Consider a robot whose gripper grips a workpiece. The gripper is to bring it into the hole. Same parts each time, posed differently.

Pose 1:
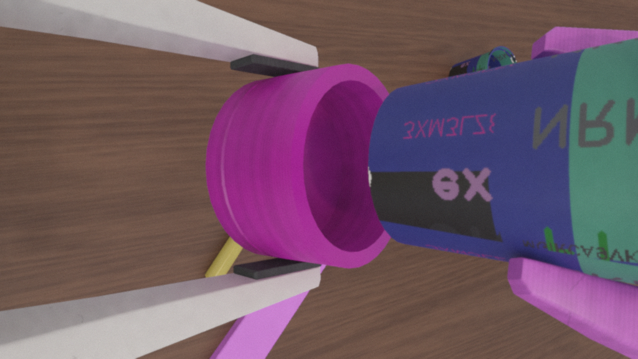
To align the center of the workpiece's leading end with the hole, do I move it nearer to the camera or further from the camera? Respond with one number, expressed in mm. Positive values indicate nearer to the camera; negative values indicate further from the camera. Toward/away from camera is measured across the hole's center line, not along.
0.0
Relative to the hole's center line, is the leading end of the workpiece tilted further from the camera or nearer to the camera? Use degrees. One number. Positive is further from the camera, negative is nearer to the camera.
0.0
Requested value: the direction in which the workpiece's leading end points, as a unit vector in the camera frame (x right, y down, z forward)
[-0.78, 0.00, 0.63]

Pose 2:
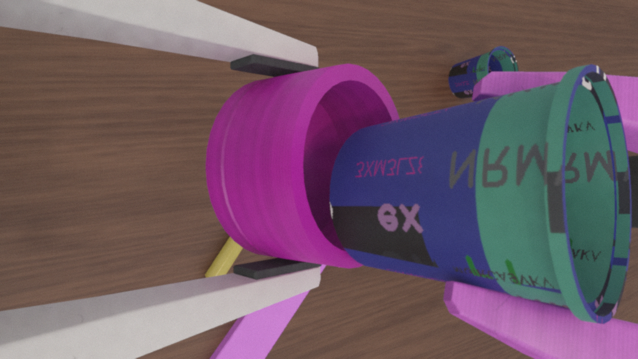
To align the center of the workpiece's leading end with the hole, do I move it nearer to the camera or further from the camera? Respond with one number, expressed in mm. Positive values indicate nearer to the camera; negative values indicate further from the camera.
4.6
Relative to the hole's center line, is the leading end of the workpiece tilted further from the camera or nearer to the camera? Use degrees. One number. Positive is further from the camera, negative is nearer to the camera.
5.9
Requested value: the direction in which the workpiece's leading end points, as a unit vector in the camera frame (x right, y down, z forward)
[-0.71, 0.04, 0.70]

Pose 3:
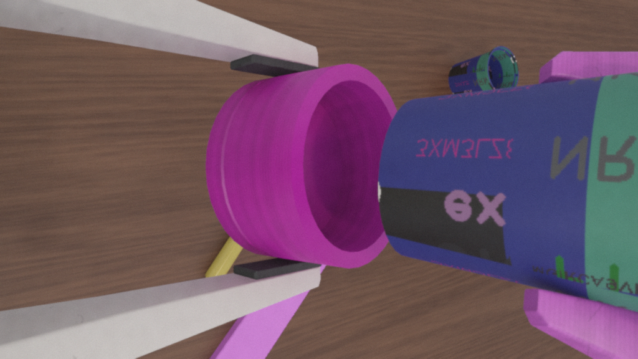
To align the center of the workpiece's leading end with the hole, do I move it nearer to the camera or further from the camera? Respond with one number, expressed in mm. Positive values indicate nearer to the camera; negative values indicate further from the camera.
0.4
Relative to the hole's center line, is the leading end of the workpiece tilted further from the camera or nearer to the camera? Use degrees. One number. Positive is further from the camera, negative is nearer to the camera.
-2.3
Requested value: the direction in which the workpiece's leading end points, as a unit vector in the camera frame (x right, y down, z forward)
[-0.80, -0.06, 0.59]

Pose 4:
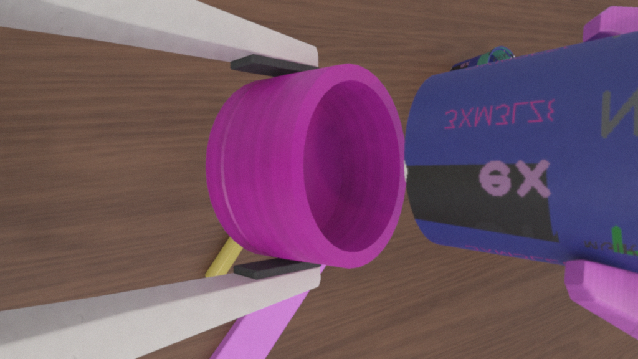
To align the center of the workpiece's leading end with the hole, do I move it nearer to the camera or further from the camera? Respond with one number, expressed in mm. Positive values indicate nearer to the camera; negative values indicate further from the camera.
-2.1
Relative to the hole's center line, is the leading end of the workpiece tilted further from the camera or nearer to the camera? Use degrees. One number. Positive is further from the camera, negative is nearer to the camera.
0.0
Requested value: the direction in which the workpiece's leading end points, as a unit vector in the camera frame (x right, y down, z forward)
[-0.78, 0.00, 0.63]

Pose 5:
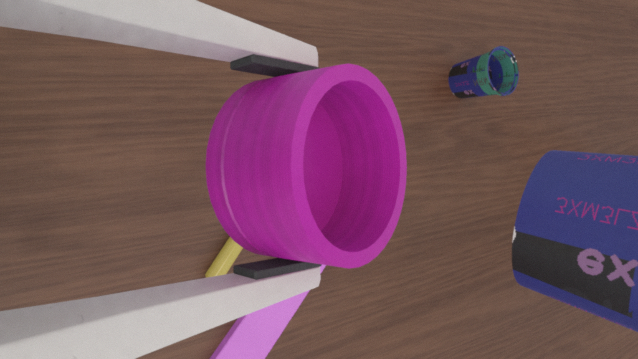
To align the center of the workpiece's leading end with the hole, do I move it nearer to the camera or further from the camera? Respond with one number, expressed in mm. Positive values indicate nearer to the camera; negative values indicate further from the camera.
27.4
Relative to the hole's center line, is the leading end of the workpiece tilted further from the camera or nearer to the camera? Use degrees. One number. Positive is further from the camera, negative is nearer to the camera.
4.2
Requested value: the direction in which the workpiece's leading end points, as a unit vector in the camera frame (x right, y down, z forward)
[-0.72, -0.18, 0.67]

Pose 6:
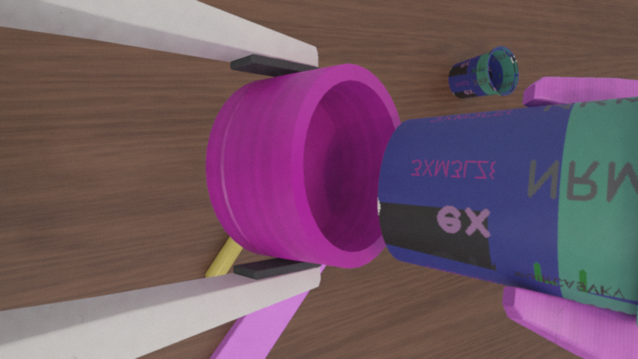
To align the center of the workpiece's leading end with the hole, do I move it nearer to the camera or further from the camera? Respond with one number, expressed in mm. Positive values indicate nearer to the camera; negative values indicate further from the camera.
8.0
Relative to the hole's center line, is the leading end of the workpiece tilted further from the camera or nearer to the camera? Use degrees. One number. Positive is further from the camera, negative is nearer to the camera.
-3.5
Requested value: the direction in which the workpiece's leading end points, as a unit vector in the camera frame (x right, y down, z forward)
[-0.82, -0.05, 0.58]
